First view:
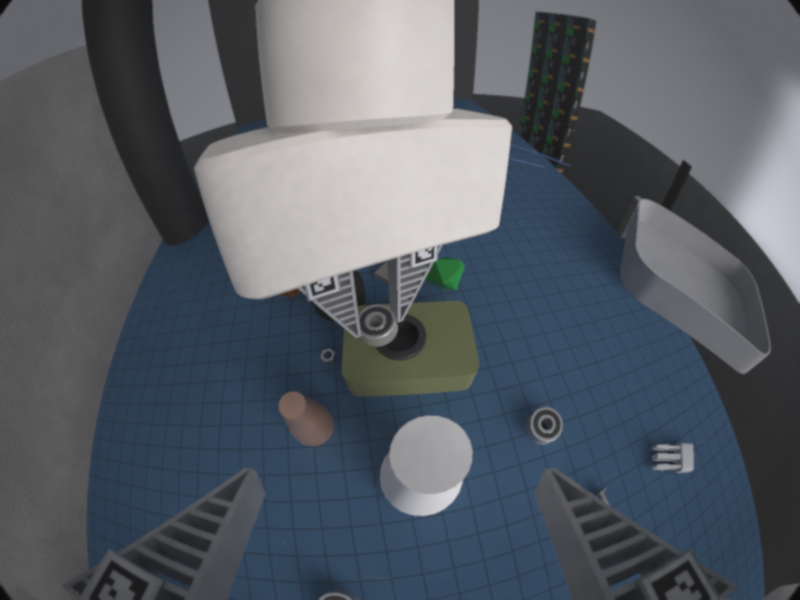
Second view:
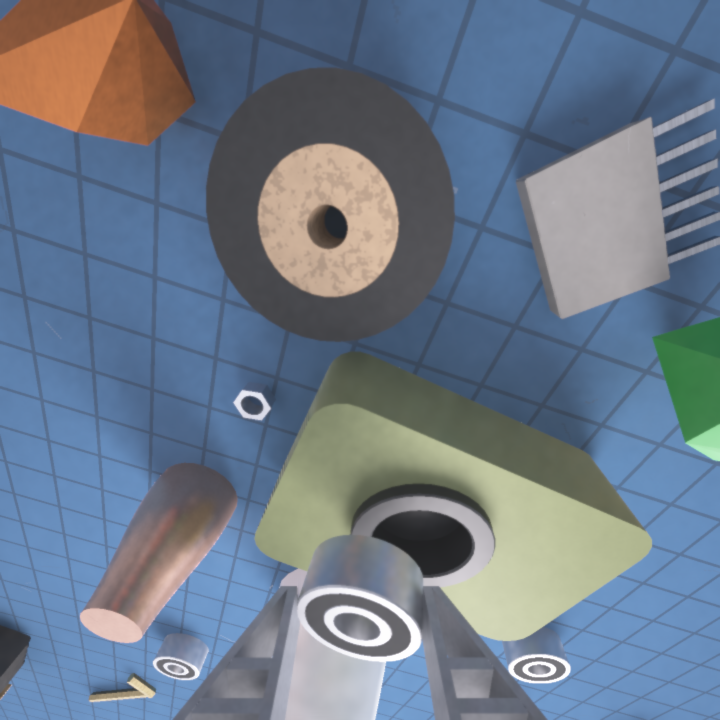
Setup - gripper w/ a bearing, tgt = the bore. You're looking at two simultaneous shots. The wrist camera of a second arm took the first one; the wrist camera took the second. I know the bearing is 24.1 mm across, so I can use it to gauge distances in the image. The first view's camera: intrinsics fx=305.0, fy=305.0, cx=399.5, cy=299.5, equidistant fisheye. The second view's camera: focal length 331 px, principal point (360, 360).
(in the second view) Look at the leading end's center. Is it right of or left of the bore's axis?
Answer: Left
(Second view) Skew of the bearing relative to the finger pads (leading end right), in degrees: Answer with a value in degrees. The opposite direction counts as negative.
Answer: 11
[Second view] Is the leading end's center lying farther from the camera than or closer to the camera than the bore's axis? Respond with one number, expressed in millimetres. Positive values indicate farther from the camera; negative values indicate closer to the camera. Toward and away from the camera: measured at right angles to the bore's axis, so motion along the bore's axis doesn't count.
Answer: -4.6
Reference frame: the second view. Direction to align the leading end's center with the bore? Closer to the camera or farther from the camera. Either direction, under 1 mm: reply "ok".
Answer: Farther
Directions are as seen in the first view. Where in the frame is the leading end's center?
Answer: (378, 329)
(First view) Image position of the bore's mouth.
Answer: (399, 334)
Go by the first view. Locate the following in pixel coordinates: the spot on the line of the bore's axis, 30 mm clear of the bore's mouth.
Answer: (398, 306)
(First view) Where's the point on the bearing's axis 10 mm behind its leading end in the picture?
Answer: (375, 320)
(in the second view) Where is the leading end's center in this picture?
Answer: (366, 573)
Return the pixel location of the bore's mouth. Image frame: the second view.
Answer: (421, 546)
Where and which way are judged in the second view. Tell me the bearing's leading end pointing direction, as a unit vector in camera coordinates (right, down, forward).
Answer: [0.19, -0.44, 0.88]
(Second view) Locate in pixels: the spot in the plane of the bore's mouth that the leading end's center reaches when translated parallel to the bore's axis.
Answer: (369, 531)
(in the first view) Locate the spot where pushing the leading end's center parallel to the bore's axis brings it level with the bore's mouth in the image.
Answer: (379, 337)
